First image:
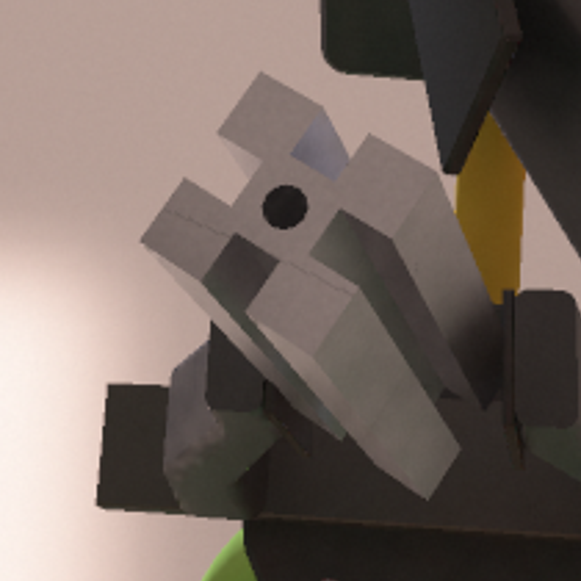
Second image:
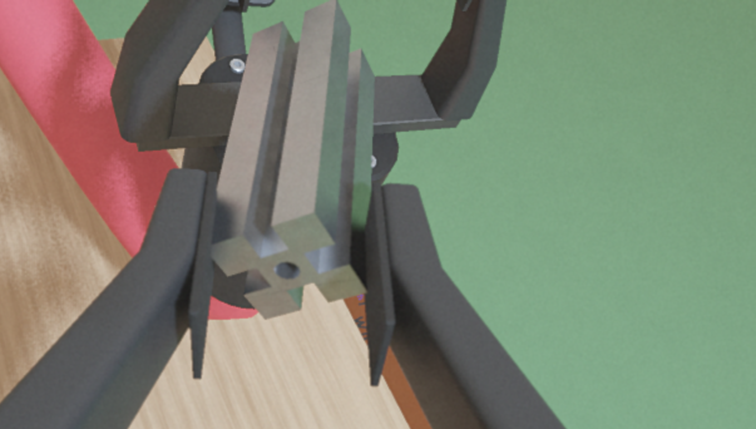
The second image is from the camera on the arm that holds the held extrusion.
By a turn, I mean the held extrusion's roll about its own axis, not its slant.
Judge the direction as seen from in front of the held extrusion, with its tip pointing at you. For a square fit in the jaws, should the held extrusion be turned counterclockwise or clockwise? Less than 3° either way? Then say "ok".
Counterclockwise

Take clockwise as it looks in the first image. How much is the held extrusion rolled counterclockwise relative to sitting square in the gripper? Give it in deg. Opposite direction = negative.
-31.8

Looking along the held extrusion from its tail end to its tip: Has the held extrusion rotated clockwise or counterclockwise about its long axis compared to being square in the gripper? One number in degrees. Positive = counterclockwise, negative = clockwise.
31.8

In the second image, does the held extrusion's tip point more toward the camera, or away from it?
Away

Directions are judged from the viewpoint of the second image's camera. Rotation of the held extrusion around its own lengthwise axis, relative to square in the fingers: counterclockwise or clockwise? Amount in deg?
Counterclockwise, 31.8°
